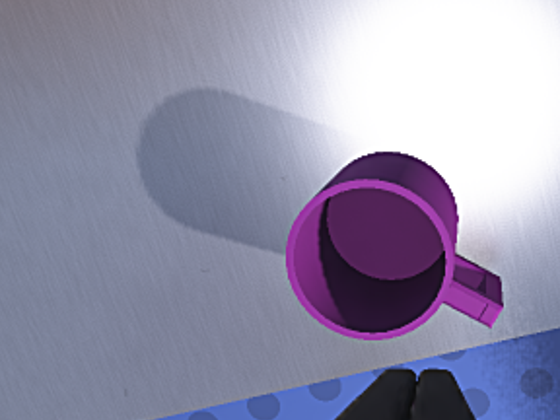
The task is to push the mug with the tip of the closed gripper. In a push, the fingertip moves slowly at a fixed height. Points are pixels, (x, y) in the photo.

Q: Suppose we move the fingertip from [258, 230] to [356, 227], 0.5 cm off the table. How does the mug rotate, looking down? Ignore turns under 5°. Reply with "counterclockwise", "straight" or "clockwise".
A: straight
